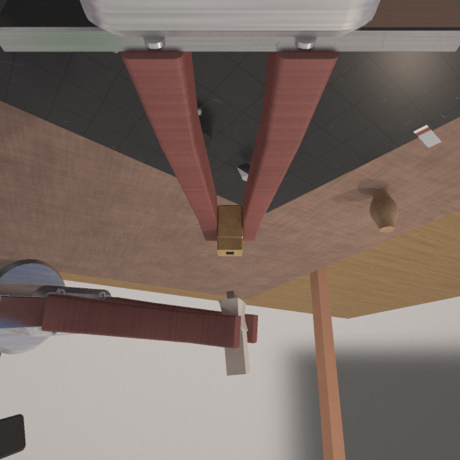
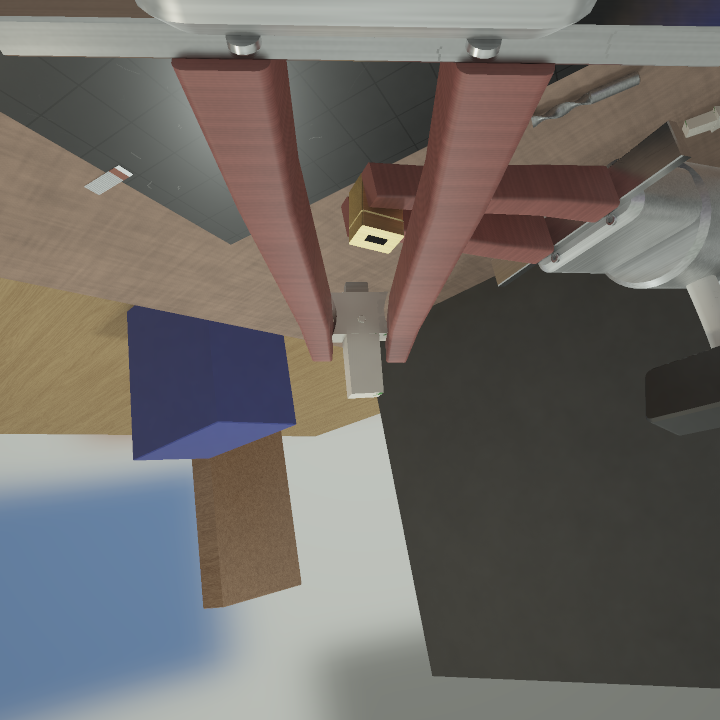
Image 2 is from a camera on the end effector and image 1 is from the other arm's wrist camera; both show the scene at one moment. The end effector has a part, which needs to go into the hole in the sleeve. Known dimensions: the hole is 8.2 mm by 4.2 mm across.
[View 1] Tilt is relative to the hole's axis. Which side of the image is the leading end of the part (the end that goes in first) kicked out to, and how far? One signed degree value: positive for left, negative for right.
5°

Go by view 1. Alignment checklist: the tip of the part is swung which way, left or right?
left

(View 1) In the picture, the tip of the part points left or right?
left

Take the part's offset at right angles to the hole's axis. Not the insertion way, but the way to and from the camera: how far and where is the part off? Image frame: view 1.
8 mm too far from the camera

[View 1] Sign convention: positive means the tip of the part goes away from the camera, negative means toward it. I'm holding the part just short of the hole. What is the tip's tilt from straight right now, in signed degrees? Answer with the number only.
7

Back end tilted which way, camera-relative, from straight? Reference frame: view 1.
Toward the camera.

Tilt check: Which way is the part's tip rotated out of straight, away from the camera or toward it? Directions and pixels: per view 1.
The tip is rotated 7° away from the camera.

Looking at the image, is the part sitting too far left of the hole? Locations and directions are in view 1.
No

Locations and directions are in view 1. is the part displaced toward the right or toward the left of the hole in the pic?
toward the right
